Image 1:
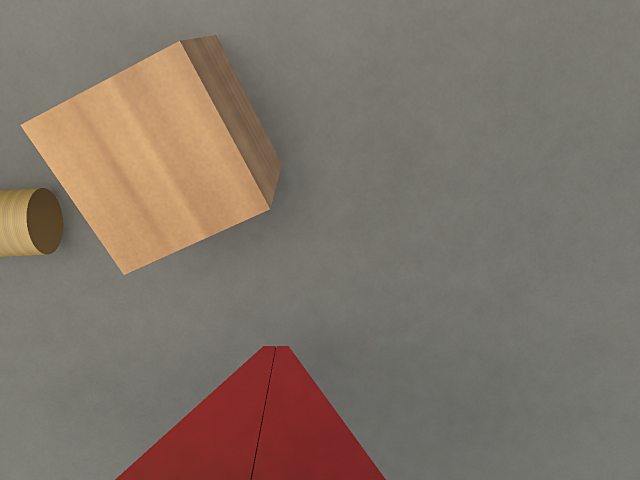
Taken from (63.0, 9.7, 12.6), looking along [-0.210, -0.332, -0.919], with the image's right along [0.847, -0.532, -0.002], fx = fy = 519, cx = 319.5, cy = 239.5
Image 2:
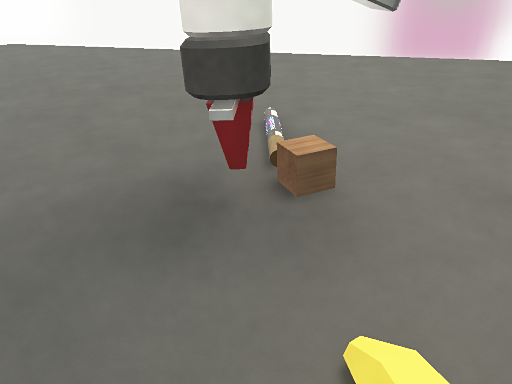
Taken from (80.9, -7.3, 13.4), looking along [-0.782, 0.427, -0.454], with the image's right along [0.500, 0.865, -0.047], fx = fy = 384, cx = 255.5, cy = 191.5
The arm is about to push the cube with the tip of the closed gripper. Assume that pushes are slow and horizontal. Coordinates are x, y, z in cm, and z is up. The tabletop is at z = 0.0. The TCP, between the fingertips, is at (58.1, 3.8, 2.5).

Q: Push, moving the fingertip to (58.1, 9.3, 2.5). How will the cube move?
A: It slides, and turns clockwise by about 35° (seen from above).
